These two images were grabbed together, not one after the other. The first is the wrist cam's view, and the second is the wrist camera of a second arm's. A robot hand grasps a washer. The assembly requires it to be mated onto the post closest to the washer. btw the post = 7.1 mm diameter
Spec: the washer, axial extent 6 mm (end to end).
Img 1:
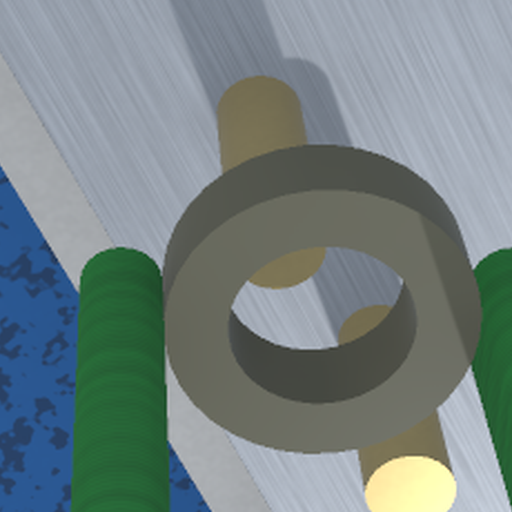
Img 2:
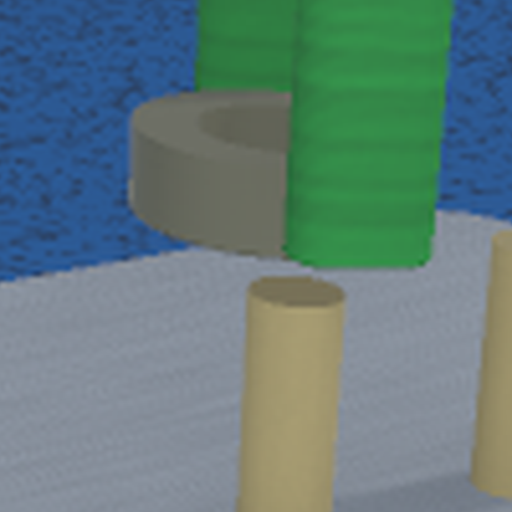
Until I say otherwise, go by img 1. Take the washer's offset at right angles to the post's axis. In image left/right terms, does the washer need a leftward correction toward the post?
Yes

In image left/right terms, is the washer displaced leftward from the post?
No

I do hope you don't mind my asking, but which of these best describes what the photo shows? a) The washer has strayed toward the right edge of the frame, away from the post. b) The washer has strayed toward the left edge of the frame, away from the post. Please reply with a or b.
a
